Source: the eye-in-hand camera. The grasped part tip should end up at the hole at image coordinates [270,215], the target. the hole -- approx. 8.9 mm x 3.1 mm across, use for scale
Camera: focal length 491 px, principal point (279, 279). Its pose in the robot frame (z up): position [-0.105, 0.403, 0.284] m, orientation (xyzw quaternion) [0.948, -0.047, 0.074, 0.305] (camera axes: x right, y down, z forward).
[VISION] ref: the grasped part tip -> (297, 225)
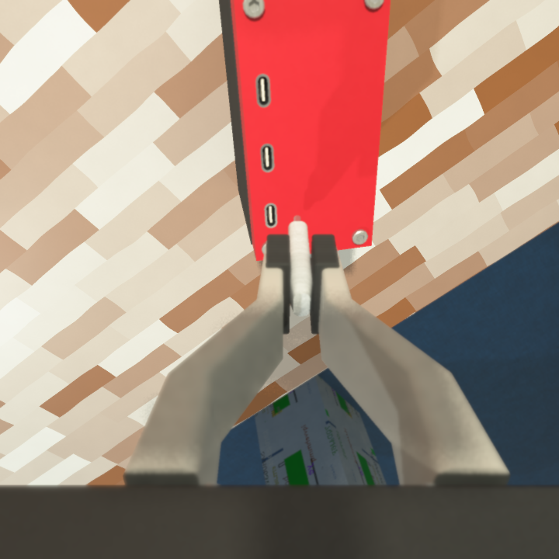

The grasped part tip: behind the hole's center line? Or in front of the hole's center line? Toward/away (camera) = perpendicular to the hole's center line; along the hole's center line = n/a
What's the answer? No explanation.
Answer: Behind

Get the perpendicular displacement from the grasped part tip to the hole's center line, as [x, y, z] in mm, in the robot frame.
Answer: [-8.3, 0.9, 0.0]

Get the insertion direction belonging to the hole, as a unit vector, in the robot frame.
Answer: [0.00, 0.00, -1.00]

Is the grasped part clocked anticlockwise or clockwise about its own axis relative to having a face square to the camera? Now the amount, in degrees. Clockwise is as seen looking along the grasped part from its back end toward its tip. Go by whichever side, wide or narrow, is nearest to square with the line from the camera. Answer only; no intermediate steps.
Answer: Clockwise, 4.1 degrees

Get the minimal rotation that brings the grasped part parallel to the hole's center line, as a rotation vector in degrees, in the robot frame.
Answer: [0, 10, 0]
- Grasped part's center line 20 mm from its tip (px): (298, 255)
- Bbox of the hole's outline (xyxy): [266, 204, 275, 226]
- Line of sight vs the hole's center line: 29.2 degrees
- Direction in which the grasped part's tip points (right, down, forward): [0.00, -0.59, 0.81]
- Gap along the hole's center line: 8 mm
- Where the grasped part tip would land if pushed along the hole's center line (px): (292, 215)
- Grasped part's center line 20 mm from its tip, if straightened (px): (309, 254)
